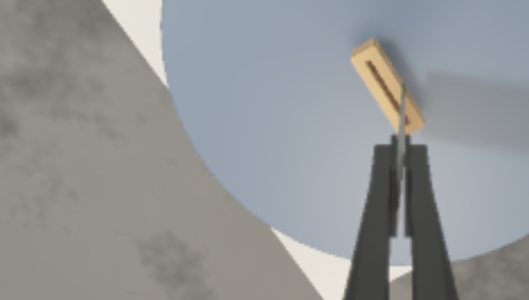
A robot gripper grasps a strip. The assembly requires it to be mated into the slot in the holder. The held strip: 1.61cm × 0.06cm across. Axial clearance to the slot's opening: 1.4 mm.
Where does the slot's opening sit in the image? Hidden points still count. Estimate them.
(388, 93)
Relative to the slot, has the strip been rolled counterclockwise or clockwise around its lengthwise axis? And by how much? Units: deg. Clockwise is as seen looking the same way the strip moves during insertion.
35° clockwise
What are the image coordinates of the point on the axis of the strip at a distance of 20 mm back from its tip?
(400, 148)
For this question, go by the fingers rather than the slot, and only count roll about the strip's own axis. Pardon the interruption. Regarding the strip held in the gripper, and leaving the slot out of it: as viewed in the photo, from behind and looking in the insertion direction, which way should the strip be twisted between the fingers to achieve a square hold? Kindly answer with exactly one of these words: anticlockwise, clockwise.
anticlockwise
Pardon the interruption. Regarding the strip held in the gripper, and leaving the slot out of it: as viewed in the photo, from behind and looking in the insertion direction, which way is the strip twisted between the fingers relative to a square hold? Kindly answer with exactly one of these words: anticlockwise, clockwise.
clockwise
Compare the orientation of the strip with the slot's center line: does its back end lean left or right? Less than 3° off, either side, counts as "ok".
ok
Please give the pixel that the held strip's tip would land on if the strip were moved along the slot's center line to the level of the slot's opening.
(400, 110)
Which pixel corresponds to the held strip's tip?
(400, 112)
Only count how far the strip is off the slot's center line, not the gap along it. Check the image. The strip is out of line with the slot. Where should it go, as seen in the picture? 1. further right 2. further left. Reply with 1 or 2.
2
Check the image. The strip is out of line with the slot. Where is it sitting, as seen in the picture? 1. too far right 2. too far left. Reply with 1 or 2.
1
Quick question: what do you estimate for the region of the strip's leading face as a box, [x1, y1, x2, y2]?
[396, 77, 404, 146]
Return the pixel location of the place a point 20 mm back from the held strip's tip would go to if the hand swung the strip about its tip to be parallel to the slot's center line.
(400, 148)
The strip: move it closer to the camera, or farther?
Closer
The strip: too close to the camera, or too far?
Too far
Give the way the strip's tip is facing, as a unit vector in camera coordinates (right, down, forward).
[0.00, -0.33, 0.95]
